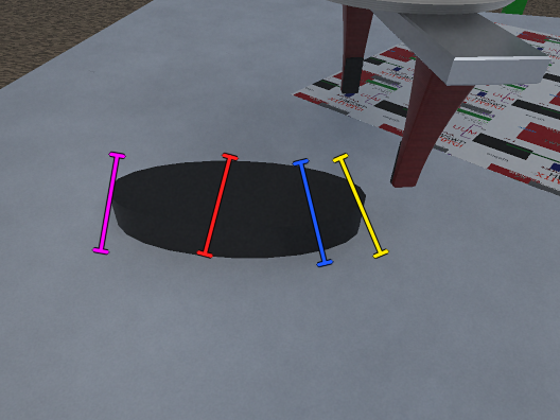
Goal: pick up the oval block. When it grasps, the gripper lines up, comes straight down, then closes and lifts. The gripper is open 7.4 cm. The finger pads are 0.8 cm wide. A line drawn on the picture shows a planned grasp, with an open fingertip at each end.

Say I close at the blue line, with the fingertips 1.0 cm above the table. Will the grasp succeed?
Yes
